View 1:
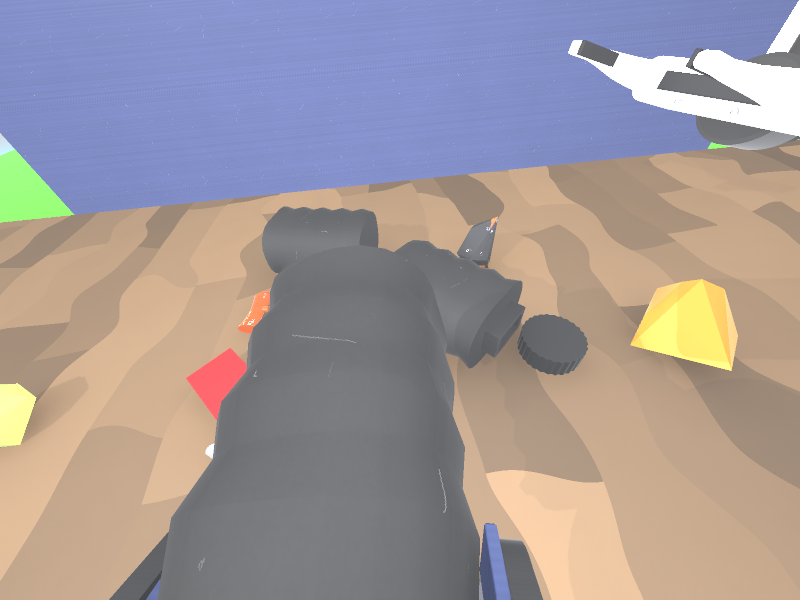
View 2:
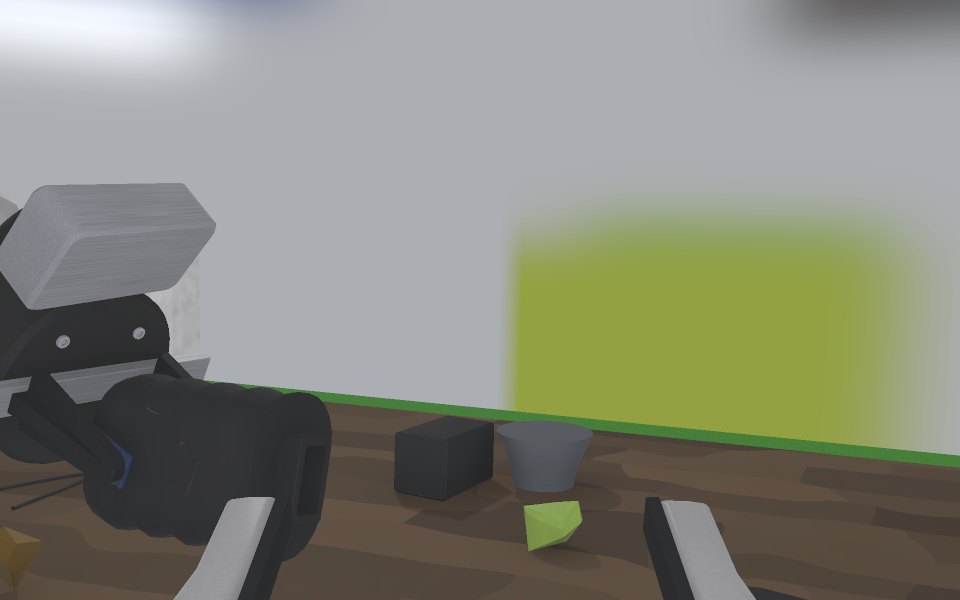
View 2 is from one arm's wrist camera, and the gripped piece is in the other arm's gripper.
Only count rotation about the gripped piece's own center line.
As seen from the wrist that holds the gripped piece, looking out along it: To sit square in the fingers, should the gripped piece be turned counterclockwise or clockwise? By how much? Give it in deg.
Clockwise, 13°

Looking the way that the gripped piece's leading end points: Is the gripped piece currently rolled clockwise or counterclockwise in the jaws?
Counterclockwise

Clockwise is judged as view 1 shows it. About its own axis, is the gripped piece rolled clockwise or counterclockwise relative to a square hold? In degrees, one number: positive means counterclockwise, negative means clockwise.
13

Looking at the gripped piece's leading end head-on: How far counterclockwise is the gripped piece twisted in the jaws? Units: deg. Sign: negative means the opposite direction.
-13
